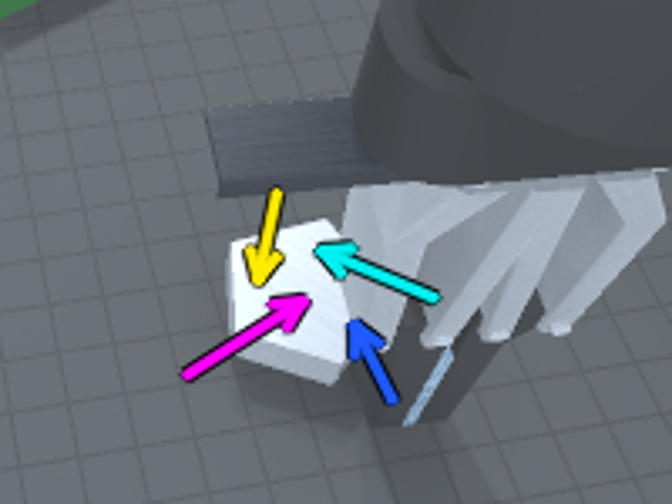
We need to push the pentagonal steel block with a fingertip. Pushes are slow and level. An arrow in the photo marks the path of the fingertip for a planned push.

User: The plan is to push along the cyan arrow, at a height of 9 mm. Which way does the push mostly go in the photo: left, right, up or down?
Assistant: left

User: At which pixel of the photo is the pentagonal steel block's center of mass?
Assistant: (301, 299)

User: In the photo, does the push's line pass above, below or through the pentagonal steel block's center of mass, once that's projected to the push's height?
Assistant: Above it

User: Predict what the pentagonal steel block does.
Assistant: It slides, and turns counterclockwise by about 40° (seen from above).
